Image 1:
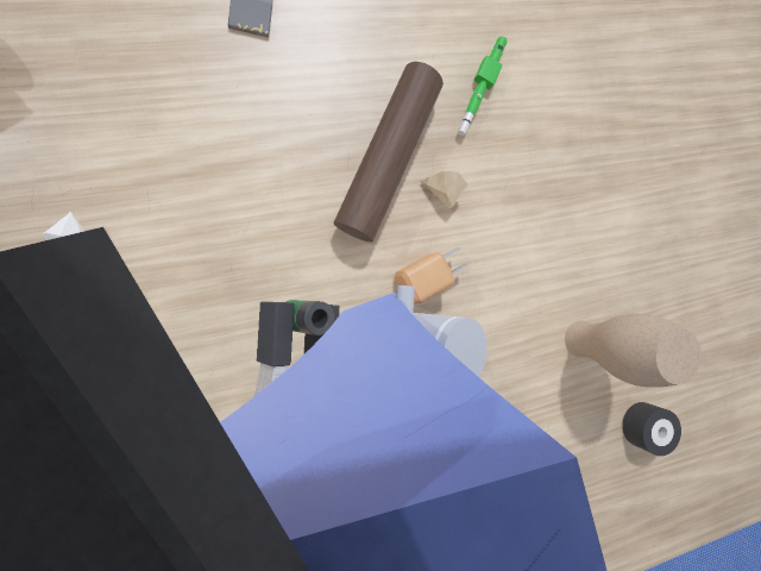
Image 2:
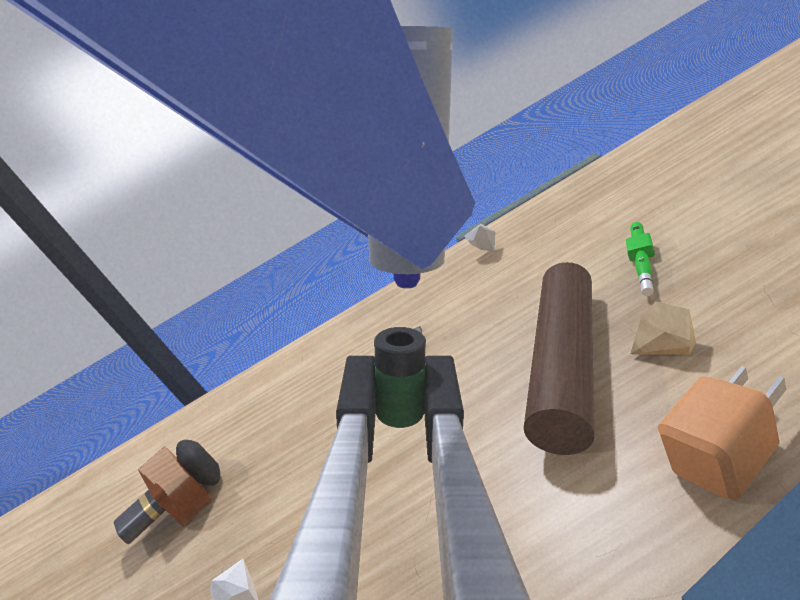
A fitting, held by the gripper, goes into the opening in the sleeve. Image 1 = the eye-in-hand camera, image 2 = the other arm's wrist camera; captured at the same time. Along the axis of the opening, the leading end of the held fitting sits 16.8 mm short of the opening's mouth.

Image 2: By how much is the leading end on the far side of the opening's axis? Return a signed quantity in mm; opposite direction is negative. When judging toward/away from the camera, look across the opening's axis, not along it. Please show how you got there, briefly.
Image 2: leading end at (406, 284), opening at (400, 338)
Image 1: leading end at (347, 331), opening at (320, 318)
Let g be the gap along the axis, d the offset away from image 2's camera, and s the offset to the right in image 2
s ≈ 1.7 mm
In image 2 it looks 12.9 mm out along the axis: 0.87 g + 0.5 d = 12.9
In image 1 it looks 3.3 mm across the axis (down is positive): -1.0 d - 0.07 s = 3.3
Solving: g = 16.8 mm, d = -3.4 mm
Answer: -3.4
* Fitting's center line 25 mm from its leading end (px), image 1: (393, 339)
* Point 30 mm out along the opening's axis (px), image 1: (367, 324)
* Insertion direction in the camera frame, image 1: [-0.64, 0.00, 0.77]
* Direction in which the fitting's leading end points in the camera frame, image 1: [-0.63, -0.01, 0.77]
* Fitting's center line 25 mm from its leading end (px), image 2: (406, 178)
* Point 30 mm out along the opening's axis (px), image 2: (400, 226)
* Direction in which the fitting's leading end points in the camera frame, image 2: [0.01, 0.90, 0.44]
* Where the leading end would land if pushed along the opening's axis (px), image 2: (406, 345)
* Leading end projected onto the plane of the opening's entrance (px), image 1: (323, 327)
